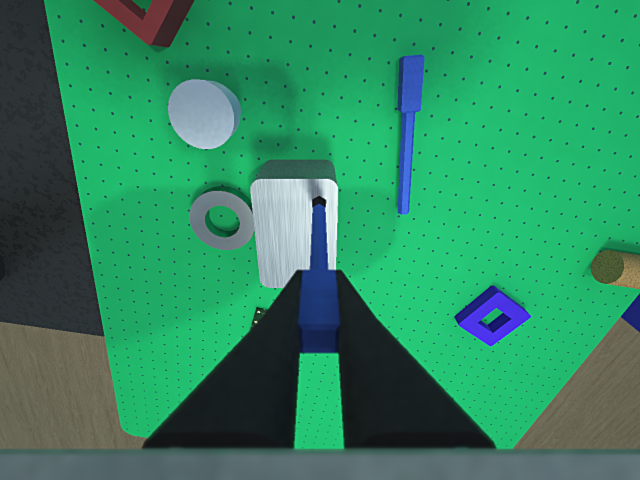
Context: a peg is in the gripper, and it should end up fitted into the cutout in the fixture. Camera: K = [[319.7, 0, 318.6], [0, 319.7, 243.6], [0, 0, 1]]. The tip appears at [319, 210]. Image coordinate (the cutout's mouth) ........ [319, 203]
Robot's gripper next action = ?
It's lined up and straight, so guide it straight in.

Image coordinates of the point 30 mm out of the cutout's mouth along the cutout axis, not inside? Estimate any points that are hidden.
[319, 229]

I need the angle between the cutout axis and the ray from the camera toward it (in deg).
21.1

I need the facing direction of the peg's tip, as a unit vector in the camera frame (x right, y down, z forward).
[0.00, -0.47, 0.88]

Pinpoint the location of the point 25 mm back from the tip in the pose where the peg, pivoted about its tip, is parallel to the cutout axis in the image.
[319, 233]

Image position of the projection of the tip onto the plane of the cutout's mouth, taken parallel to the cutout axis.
[319, 204]

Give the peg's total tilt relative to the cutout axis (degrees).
0.0
